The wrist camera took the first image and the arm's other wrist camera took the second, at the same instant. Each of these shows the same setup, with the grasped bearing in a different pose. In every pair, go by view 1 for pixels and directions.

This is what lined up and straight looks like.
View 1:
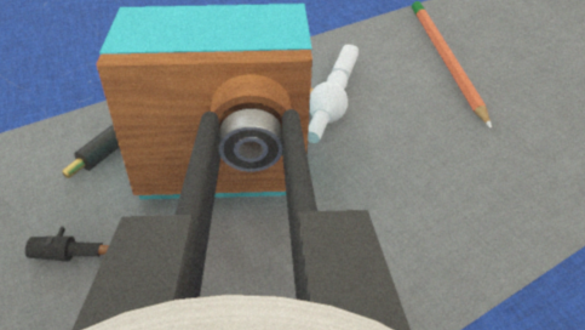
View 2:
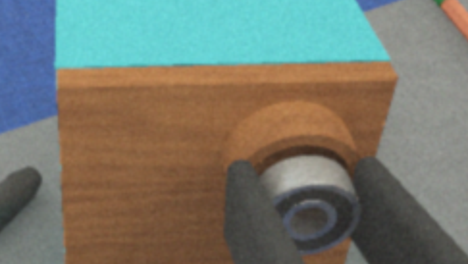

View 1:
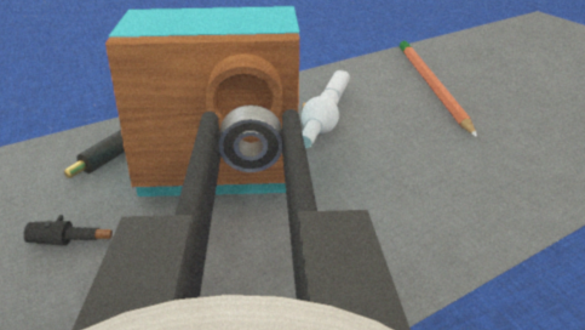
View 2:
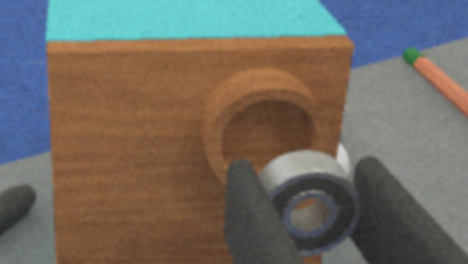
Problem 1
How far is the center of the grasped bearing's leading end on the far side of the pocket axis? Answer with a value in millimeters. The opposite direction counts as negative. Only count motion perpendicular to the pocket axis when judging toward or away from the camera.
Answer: 2
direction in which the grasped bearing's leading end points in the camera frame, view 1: [-0.03, -0.46, 0.89]

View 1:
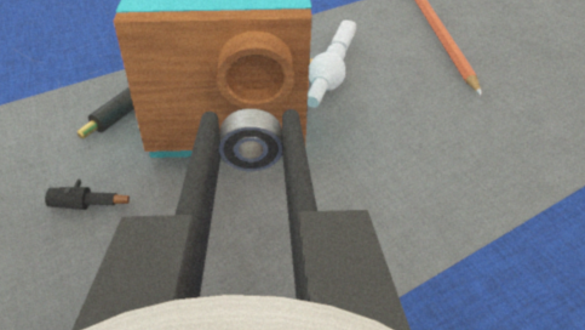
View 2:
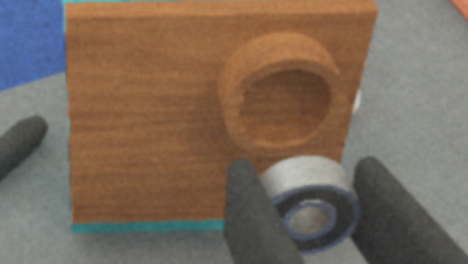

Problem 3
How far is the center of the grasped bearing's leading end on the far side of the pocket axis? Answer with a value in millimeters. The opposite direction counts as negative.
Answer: 5
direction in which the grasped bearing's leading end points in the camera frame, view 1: [-0.03, -0.62, 0.79]

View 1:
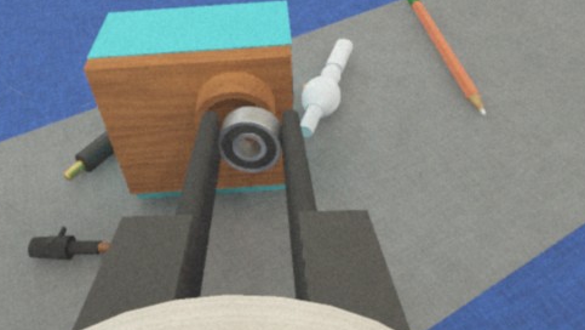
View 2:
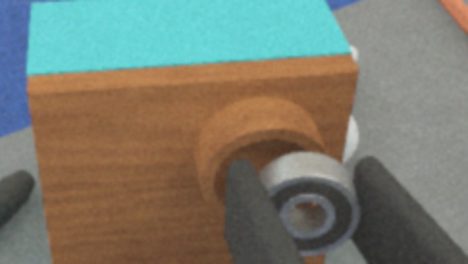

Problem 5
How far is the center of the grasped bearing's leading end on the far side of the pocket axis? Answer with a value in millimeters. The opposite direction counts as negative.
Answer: -3
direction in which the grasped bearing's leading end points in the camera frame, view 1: [0.11, -0.52, 0.85]
